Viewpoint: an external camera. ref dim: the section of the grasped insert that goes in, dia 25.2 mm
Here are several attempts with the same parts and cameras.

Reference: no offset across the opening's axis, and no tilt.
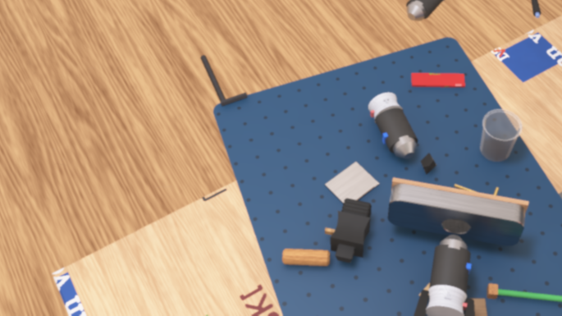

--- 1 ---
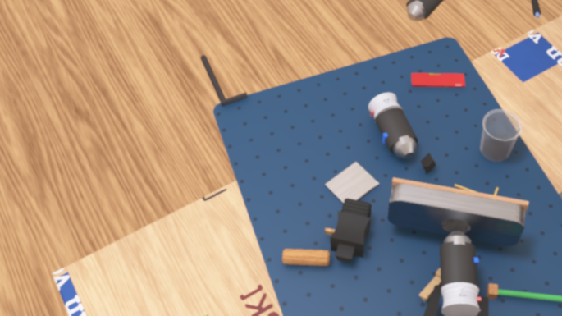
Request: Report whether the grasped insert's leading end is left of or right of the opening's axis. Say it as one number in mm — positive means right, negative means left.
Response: 1.5
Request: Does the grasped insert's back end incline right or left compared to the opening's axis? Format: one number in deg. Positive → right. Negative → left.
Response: 9
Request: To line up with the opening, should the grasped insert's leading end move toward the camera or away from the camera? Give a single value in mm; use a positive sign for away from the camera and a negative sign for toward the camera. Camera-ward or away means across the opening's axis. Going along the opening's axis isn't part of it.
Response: -1.1
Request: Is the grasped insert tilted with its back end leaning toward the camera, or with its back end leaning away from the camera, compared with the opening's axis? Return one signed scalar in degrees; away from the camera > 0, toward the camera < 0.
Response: 1

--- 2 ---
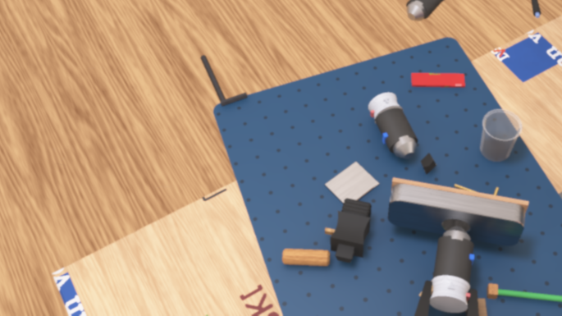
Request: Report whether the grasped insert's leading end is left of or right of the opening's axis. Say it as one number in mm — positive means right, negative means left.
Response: 1.9
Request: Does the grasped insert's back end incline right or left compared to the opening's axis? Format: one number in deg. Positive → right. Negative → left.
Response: 0
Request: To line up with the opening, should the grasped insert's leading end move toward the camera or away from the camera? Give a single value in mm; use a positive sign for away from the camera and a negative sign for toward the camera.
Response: -0.9
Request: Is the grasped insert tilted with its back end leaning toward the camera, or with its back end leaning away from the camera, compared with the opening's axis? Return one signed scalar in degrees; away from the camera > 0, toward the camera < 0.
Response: 0

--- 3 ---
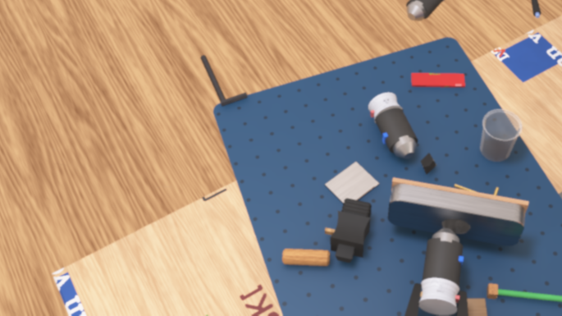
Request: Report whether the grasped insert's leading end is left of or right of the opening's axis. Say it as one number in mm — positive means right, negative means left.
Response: -7.8
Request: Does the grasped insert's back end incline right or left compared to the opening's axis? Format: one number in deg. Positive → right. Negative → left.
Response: 1
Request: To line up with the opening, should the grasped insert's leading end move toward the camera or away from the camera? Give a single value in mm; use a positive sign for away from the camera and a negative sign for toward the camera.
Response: 1.7
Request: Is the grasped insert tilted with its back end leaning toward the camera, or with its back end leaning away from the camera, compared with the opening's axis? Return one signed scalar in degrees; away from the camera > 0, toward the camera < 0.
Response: 0

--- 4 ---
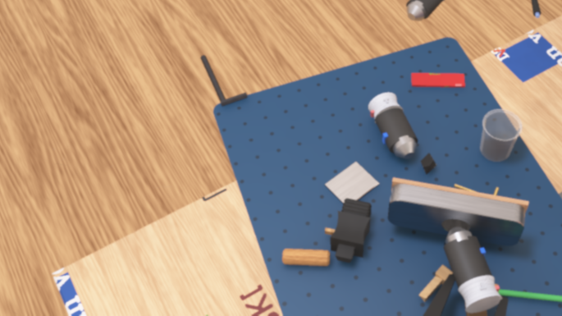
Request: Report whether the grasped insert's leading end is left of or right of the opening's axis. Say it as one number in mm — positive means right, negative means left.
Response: -0.4
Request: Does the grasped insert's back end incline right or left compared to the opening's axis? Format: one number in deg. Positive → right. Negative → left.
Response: 26
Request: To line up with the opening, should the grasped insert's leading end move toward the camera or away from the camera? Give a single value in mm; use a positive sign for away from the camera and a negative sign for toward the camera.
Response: -2.0
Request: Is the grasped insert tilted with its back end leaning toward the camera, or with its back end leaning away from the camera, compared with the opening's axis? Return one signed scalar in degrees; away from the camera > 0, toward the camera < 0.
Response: 3

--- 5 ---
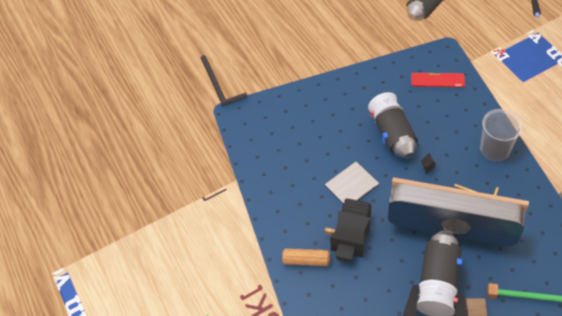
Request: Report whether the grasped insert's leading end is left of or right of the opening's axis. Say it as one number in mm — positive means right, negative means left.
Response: -8.6
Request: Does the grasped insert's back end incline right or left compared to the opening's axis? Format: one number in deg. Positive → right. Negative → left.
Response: 0
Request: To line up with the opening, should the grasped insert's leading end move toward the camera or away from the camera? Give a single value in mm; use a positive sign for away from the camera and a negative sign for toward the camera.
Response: 0.5
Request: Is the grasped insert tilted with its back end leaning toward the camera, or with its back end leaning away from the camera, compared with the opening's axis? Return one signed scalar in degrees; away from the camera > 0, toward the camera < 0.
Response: 0

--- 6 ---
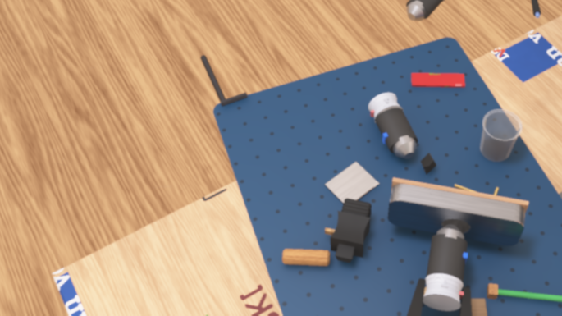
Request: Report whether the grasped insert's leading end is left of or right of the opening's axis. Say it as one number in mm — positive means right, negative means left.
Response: -4.1
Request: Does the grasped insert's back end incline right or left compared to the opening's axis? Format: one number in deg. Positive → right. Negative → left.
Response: 0
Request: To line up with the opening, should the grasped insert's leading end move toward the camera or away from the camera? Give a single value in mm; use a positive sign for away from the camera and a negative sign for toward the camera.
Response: 1.1
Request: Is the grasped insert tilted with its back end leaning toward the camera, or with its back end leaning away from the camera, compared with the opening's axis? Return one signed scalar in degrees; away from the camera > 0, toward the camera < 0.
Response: 0

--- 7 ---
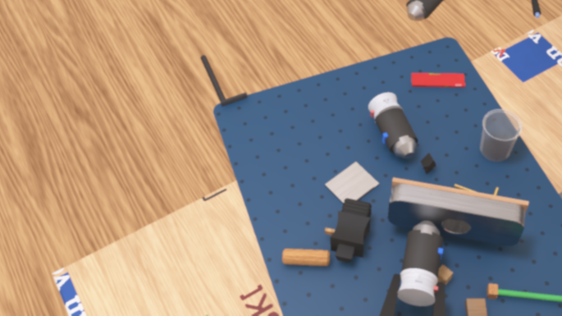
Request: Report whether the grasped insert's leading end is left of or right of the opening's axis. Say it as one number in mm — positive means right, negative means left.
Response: -26.5
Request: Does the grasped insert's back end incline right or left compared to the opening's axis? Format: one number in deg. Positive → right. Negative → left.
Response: 0
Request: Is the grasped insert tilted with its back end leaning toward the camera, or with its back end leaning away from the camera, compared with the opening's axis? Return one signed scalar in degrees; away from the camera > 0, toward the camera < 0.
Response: -1
